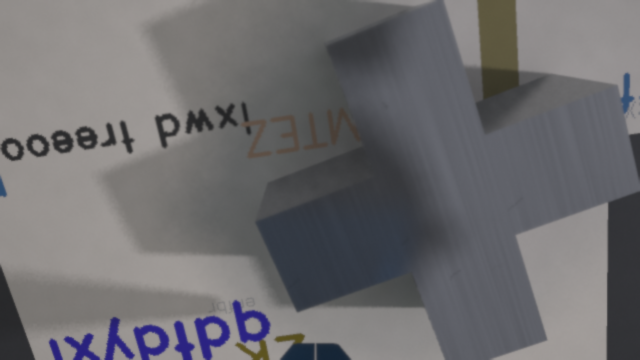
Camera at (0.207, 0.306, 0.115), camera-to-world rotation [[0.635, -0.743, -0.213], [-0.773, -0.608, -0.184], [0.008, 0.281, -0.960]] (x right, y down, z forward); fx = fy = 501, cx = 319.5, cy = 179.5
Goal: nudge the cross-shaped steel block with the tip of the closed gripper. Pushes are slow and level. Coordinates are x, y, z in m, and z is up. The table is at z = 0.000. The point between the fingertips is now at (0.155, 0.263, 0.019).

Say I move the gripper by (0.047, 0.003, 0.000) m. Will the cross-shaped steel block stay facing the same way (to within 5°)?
Yes.

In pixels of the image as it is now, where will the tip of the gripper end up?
(451, 186)

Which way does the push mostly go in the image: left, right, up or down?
up

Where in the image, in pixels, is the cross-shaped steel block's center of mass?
(431, 186)

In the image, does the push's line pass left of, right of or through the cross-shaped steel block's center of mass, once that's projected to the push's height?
Through it
